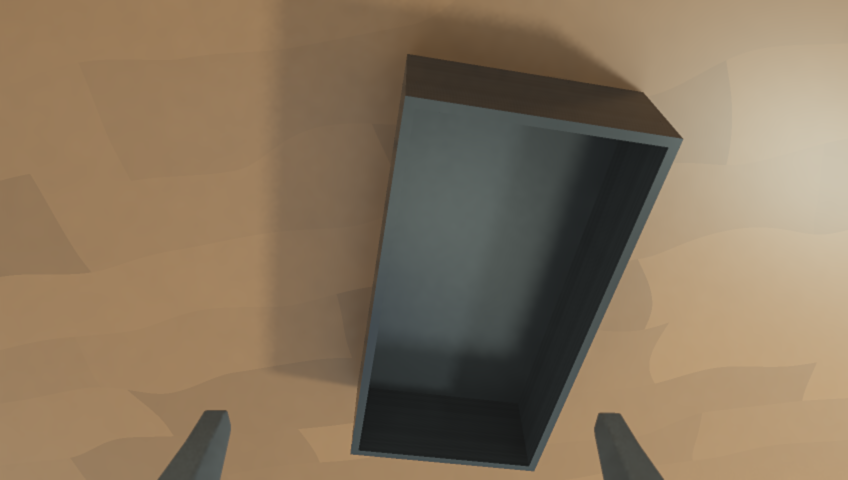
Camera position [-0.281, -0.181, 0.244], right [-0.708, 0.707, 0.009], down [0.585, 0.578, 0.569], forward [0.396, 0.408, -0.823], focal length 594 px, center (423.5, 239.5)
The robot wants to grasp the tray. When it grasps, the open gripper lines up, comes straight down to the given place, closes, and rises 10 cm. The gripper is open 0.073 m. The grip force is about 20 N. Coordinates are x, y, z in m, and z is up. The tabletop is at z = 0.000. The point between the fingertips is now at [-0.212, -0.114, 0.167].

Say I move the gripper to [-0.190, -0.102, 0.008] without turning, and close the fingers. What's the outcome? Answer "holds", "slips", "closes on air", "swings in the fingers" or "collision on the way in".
holds

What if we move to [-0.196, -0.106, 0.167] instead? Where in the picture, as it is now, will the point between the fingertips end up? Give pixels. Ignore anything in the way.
[388, 469]

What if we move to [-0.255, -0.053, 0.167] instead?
[759, 454]

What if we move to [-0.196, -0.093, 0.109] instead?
[425, 320]

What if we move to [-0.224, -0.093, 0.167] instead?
[526, 438]

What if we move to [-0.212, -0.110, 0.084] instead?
[423, 210]

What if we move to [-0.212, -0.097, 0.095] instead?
[453, 255]
